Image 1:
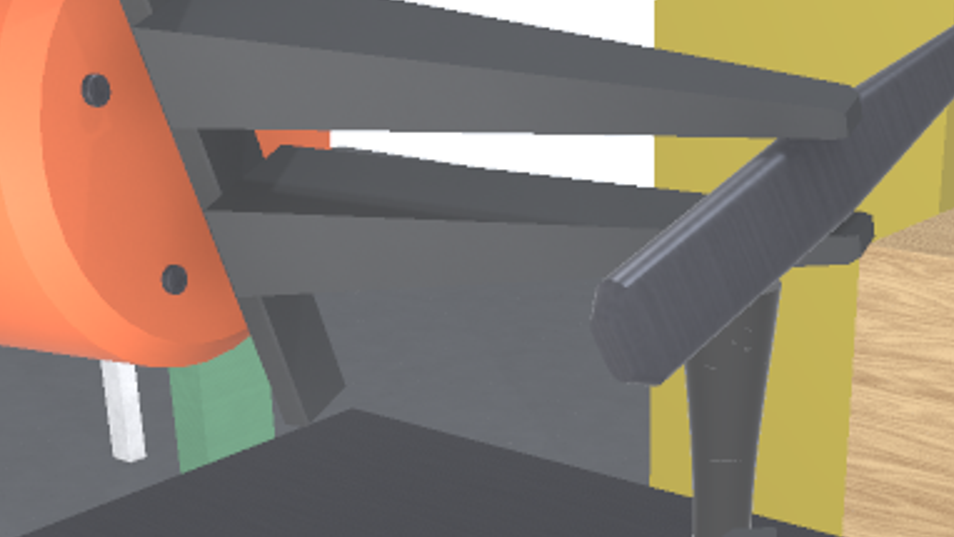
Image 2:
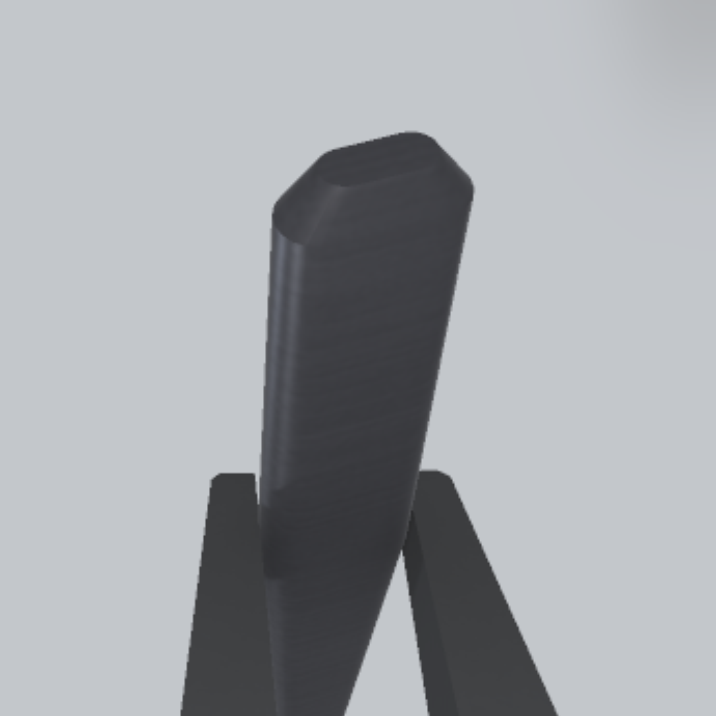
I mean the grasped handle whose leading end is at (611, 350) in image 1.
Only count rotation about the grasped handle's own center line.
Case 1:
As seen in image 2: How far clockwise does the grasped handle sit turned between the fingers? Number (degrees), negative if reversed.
-17
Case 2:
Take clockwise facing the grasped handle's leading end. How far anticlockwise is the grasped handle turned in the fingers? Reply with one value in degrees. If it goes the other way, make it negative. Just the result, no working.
17
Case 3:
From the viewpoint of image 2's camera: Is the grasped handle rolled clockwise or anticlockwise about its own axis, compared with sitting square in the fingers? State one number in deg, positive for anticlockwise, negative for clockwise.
17
